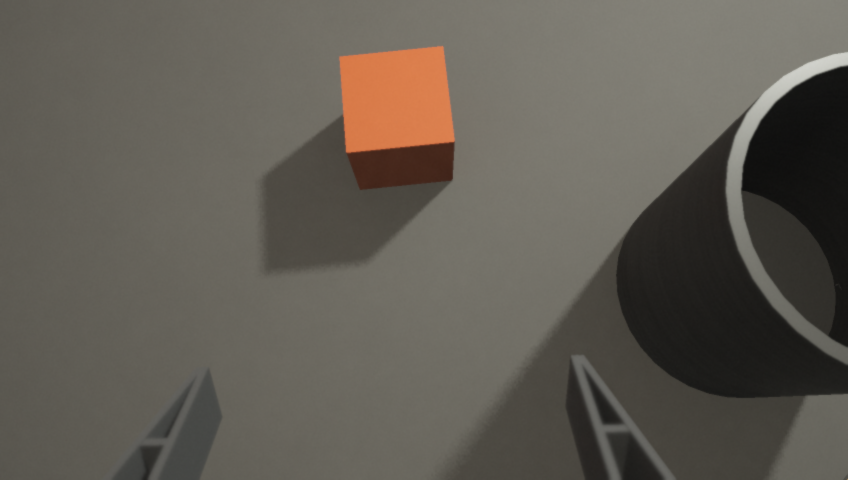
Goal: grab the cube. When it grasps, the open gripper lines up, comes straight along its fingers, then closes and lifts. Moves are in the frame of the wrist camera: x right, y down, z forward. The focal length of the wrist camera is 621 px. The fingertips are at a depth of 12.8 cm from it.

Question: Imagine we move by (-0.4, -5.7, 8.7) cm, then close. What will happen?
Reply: The fingers miss it, and close on air.

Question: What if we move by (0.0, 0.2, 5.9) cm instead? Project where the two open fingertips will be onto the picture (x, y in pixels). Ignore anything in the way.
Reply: (280, 352) and (522, 345)
